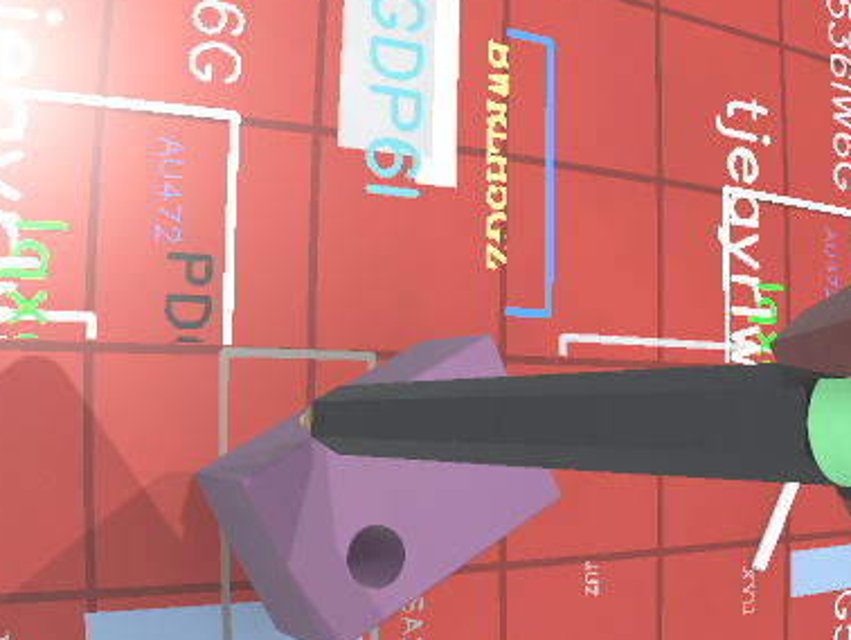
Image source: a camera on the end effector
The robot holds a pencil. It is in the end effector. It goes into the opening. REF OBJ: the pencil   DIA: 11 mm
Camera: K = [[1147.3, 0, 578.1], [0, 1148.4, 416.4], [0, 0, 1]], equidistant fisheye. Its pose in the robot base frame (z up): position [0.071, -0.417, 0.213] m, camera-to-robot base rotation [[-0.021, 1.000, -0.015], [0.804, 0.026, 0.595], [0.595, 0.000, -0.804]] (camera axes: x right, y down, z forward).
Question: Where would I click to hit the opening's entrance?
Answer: [376, 557]
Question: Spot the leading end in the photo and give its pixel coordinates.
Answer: [303, 419]
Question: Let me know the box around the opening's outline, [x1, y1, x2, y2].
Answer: [347, 524, 404, 589]
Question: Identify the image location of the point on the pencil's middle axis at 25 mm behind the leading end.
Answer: [366, 420]
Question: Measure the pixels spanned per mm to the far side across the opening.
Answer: 4.9
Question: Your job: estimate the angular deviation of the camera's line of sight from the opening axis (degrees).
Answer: 27
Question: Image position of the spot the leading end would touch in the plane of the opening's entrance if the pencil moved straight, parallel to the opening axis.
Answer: [296, 419]
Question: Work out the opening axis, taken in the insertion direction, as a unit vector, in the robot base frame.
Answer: [0.00, 0.00, -1.00]
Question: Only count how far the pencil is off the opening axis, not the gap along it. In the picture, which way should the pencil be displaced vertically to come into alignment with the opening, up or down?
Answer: Down
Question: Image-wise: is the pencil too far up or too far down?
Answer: Too far up
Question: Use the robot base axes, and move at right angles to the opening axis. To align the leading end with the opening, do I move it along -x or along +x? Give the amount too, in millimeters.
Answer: 24.3 mm +x
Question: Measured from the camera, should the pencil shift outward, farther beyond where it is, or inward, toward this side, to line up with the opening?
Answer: Outward
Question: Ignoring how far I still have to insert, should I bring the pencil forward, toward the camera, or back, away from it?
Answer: I should bring it back.
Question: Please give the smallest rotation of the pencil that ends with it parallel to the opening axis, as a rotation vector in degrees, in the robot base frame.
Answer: [0, 0, 0]
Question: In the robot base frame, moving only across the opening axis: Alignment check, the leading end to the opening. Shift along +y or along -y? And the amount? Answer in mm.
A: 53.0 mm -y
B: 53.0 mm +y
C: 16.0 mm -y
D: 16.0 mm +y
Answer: D
